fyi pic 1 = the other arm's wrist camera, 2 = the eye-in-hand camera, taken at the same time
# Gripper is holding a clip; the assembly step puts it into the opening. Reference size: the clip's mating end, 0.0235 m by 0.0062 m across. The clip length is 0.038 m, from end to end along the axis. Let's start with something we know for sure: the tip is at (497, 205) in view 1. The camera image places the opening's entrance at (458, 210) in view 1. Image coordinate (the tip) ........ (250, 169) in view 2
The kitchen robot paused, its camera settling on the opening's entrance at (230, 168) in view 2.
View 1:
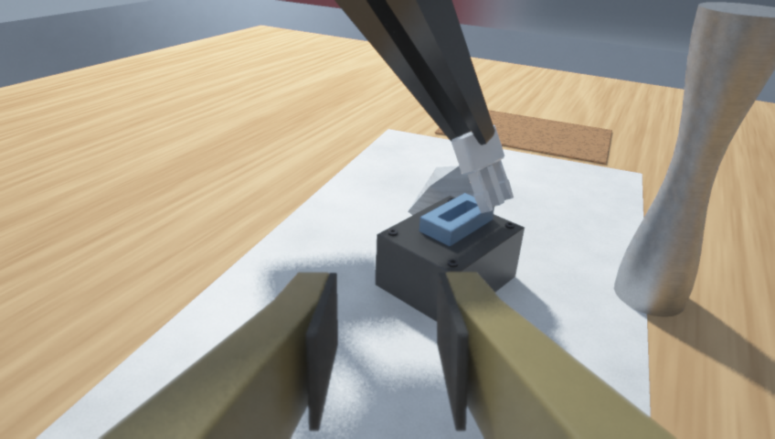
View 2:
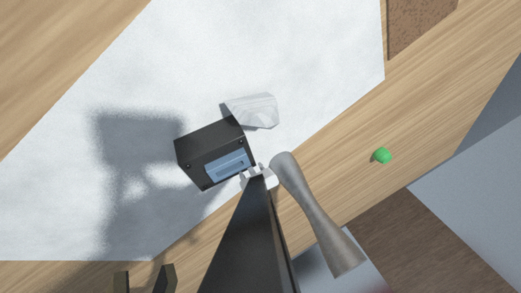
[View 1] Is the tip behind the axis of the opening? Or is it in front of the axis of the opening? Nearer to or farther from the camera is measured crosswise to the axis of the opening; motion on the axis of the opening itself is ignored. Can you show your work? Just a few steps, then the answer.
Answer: View 1: tip at (497, 205), opening at (458, 210)
View 2: tip at (250, 169), opening at (230, 168)
Let g be the gap along the axis, d the offset away from view 1's camera, and s the offset to the right in view 1
s ≈ 18.3 mm
In view 1 it looks 4.8 mm out along the axis: 0.88 g + 0.48 d - 0.02 s = 4.8
In view 2 it looks 16.5 mm across the axis (right is positive): 0.82 d + 0.57 s = 16.5
Solving: g = 1.8 mm, d = 7.4 mm
Final answer: behind
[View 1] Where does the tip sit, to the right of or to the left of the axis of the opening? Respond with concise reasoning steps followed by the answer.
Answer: Tip at (497, 205), opening at (458, 210)
Gap along the axis ≈ 1.9 mm
Pushed straight in, it lands at (497, 208)
Its miss has a component of 38.0 px to the right
Scale that way ≈ 2.08 px/mm
Offset = 38.0 / 2.08 = 18.3 mm
Final answer: right
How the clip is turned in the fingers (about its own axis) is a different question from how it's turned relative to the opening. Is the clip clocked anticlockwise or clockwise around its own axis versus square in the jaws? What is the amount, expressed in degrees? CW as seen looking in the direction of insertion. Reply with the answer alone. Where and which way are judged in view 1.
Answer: 0 degrees
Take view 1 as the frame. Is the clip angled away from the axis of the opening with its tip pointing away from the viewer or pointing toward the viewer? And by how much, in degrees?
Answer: 18 degrees toward
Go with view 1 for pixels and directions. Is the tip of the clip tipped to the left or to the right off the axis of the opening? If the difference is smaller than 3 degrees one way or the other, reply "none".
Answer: right
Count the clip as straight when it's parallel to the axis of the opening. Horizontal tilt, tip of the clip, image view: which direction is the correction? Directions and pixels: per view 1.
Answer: Left
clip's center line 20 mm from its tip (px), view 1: (484, 166)
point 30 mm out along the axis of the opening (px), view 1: (465, 153)
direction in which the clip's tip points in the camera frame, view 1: [0.34, 0.93, 0.12]
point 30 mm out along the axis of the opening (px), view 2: (242, 197)
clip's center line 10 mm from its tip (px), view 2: (253, 173)
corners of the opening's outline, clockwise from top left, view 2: (215, 173), (242, 160), (244, 165), (218, 177)
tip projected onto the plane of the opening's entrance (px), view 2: (250, 168)
